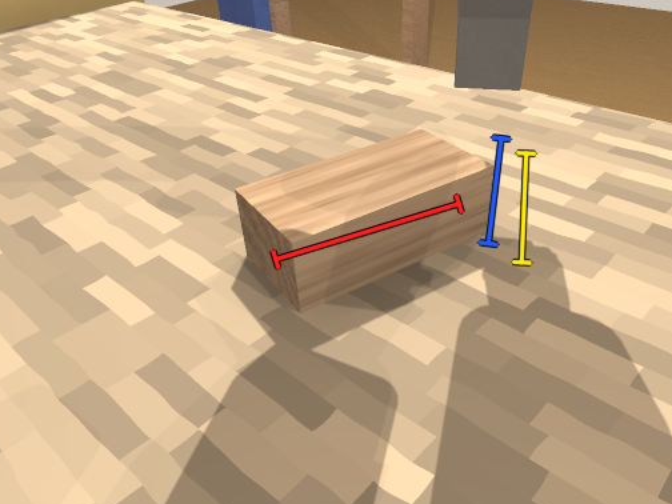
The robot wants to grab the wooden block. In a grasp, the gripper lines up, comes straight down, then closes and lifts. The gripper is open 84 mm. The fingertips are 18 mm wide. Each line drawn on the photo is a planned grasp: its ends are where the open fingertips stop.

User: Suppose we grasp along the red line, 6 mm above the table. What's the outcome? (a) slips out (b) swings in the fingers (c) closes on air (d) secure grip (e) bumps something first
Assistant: e
